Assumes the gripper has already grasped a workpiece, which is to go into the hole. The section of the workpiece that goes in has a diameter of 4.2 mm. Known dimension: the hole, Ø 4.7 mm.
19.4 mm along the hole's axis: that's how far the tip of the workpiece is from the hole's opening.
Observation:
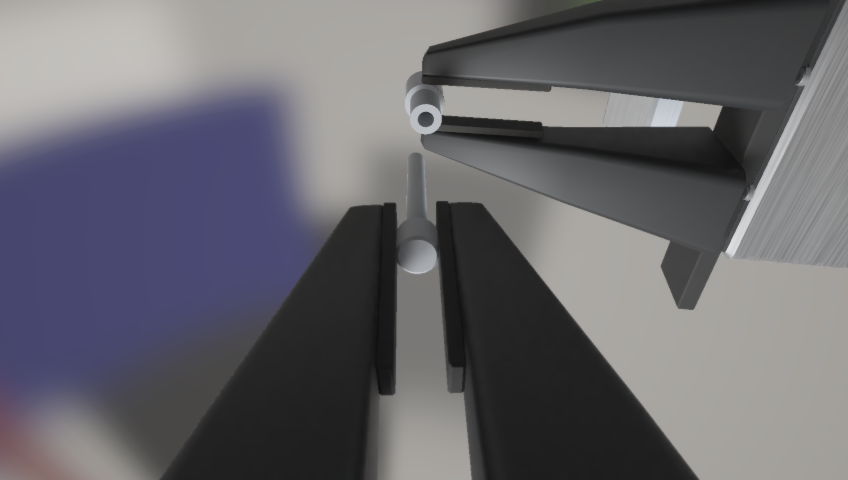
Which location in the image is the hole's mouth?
(425, 119)

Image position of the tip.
(415, 159)

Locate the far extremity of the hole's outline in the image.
(426, 127)

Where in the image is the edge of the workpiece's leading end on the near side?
(415, 153)

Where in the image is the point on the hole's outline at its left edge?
(417, 119)

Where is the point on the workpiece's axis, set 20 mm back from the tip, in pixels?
(416, 192)

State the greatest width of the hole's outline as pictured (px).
17

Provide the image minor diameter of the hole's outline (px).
16

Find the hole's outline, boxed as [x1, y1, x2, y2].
[417, 111, 434, 127]

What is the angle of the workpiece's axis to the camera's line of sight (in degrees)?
21

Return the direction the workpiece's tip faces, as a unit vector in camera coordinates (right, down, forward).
[-0.02, -0.50, 0.87]

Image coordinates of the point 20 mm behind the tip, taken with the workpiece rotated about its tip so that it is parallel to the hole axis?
(416, 201)

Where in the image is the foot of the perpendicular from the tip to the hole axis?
(427, 150)

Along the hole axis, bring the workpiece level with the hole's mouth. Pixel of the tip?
(415, 128)

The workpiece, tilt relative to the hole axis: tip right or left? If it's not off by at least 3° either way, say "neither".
neither

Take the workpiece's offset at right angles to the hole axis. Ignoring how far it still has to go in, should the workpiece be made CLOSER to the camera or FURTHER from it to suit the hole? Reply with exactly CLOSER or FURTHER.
CLOSER

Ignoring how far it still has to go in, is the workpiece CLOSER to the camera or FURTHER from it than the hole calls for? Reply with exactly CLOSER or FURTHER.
FURTHER

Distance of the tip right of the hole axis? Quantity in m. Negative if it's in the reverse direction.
-0.003

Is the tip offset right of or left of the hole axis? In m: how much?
0.003 m left

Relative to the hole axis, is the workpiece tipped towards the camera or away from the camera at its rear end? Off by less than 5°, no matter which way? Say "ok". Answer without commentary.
Towards

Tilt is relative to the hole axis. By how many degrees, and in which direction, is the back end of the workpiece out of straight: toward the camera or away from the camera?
7°, toward the camera
